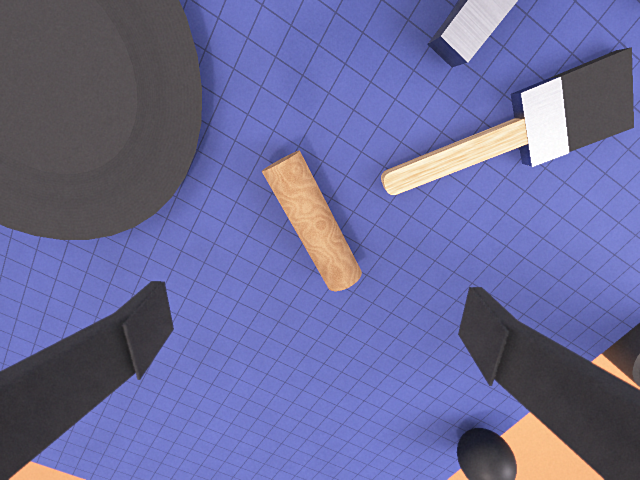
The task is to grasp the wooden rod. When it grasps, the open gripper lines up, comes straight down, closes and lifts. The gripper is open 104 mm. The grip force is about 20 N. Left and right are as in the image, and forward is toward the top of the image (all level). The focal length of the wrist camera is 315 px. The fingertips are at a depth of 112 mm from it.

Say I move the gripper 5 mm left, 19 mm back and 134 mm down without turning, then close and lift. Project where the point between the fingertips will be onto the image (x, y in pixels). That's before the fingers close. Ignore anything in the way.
(312, 227)

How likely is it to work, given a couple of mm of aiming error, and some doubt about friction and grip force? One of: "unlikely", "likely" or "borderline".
unlikely

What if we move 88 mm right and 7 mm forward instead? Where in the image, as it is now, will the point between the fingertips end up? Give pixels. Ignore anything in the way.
(570, 291)

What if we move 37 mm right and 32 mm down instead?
(399, 266)
